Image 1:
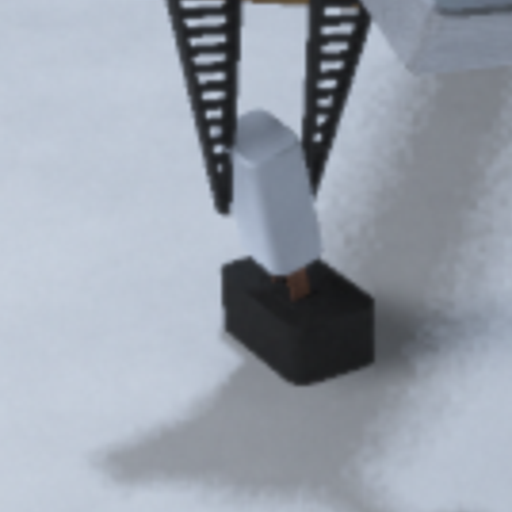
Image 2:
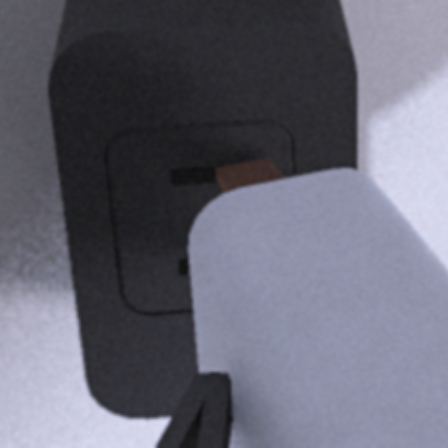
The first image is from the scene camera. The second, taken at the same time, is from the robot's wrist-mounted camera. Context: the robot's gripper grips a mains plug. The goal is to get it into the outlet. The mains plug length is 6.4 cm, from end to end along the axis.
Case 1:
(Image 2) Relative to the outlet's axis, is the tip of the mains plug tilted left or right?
Left

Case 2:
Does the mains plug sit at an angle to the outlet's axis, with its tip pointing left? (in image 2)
Yes

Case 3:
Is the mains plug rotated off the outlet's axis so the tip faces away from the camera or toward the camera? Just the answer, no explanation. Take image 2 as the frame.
Away

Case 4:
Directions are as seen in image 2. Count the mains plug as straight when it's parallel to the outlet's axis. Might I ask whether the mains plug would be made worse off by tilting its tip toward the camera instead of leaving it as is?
No

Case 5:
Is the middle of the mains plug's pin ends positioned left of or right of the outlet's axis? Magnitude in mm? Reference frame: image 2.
5 mm right

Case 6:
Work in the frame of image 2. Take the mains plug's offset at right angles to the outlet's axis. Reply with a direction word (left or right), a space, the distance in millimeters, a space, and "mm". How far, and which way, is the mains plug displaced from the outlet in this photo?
right 5 mm

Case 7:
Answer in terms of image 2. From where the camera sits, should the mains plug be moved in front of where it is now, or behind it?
behind

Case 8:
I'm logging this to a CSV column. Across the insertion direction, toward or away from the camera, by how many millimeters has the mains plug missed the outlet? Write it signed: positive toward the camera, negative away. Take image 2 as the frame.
1

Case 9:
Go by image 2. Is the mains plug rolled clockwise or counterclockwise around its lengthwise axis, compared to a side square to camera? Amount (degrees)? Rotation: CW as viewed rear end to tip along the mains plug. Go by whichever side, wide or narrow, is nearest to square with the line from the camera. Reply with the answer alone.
23 degrees clockwise
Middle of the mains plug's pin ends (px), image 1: (291,287)
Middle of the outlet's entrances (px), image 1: (301,286)
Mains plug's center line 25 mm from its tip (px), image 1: (278,230)
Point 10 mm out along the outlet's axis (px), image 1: (301,260)
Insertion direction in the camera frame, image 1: [0.02, 0.85, 0.52]
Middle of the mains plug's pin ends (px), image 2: (245,216)
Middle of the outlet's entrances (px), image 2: (205,221)
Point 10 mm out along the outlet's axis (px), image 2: (205,275)
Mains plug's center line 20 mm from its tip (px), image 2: (299,308)
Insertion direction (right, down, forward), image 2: [-0.13, -0.42, 0.90]
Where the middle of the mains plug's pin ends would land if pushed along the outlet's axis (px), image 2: (245,208)
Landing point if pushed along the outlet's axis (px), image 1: (291,291)

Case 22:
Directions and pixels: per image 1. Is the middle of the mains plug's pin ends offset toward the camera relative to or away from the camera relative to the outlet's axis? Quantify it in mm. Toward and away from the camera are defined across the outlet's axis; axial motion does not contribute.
3 mm toward

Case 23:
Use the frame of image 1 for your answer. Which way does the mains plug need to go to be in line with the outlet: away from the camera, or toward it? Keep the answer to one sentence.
It needs to go away from the camera.
